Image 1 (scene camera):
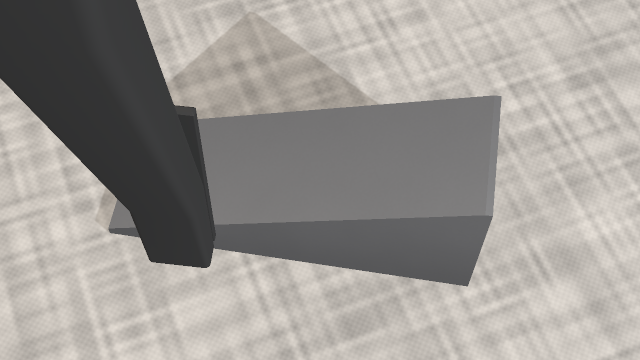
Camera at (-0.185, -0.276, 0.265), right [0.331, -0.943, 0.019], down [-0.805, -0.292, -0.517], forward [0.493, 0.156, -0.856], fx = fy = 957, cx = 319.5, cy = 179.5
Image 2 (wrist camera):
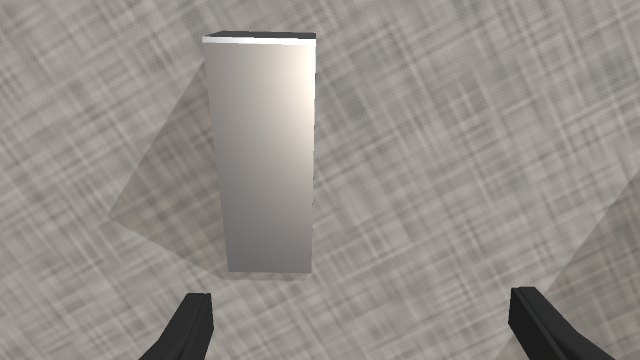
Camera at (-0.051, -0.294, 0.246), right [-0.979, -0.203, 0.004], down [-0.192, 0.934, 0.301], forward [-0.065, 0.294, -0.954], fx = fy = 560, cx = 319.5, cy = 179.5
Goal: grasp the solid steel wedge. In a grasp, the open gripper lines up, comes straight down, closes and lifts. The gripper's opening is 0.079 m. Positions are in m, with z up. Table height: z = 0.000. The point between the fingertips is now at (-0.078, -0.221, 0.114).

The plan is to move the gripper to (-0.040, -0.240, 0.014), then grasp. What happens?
It's held firmly, and lifts cleanly.

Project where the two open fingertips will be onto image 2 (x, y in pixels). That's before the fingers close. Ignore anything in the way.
(172, 131) and (359, 127)

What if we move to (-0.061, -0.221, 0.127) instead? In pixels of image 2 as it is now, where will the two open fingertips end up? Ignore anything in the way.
(137, 326) and (462, 320)

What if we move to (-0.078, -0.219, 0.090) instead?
(225, 276) and (482, 271)
